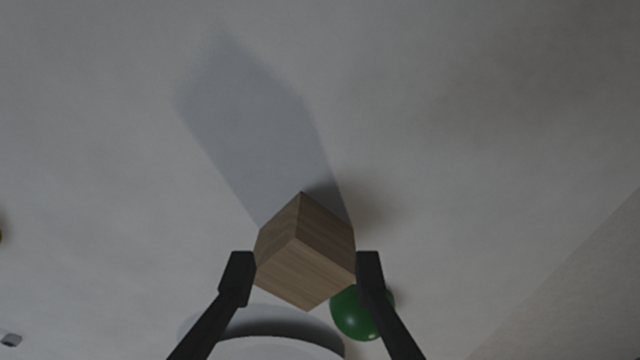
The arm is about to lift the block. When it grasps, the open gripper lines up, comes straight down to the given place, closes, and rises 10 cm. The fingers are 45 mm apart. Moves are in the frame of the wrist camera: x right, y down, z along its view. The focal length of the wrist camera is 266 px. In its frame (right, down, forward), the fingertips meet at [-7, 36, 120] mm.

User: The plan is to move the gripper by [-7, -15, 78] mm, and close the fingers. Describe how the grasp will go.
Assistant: It slips out as the fingers close.
